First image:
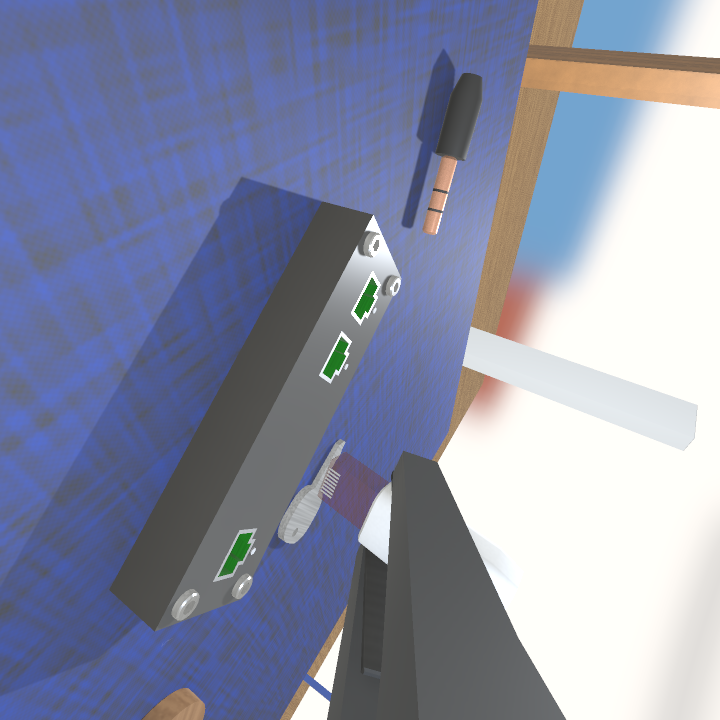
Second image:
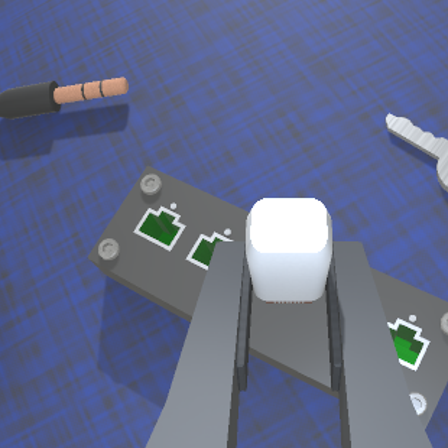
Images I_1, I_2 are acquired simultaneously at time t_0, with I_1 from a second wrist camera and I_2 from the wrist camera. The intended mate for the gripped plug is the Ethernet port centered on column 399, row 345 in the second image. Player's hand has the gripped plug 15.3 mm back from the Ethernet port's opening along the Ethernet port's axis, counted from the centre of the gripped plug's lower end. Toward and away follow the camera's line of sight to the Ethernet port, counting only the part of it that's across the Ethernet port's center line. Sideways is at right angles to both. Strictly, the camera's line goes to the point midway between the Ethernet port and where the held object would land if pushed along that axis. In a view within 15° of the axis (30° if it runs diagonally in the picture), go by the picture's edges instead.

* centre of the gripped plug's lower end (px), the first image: (330, 473)
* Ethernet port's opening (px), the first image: (235, 553)
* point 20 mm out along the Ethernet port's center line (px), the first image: (294, 596)
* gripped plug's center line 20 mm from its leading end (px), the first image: (394, 520)
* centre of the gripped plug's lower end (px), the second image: (289, 291)
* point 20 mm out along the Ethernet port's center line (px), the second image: (405, 327)
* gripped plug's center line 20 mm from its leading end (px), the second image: (289, 269)
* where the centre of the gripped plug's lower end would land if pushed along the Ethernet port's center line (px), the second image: (294, 307)
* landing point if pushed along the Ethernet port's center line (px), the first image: (284, 447)
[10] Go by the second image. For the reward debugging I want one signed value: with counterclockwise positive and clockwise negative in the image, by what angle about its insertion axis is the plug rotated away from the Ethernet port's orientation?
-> 28°
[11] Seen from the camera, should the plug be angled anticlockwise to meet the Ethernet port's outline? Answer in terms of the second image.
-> No
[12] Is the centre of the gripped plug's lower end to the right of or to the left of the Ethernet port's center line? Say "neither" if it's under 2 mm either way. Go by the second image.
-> left
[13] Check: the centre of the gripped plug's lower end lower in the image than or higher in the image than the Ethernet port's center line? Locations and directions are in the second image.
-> higher
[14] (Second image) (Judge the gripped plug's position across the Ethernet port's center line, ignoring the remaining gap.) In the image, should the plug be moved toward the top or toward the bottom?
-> Bottom
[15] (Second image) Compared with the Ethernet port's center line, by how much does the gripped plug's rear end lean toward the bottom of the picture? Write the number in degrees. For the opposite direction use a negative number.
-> 3
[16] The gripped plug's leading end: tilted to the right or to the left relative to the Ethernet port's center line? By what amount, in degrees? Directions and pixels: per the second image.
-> left, 6°
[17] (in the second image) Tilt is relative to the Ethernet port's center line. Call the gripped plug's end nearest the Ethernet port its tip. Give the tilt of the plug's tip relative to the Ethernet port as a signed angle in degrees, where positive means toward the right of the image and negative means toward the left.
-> -6°
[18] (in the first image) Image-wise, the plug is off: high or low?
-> High
